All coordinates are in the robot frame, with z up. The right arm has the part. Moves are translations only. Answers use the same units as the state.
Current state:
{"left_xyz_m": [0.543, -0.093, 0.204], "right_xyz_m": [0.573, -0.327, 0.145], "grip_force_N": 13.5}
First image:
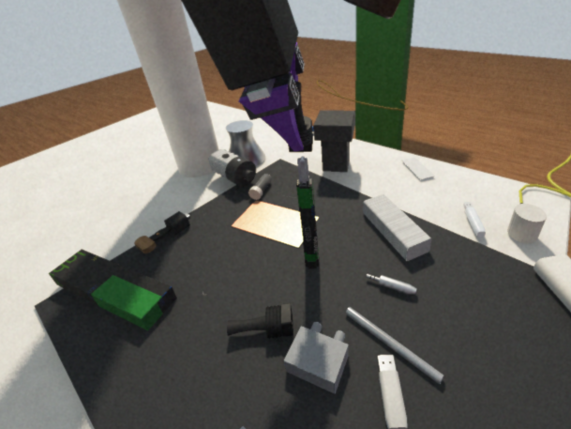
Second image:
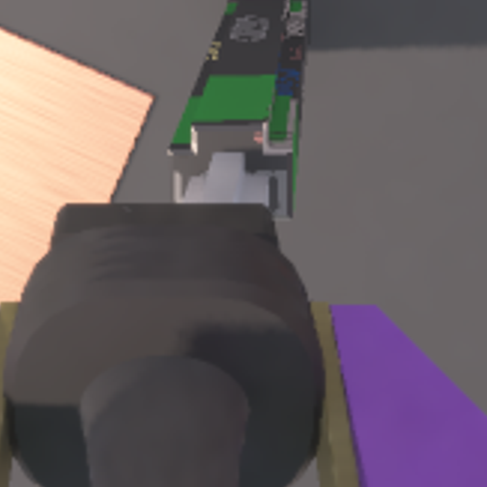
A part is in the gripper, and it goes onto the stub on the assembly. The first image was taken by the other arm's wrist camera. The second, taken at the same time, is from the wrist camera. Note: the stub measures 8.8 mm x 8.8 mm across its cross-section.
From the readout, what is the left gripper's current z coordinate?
0.204 m
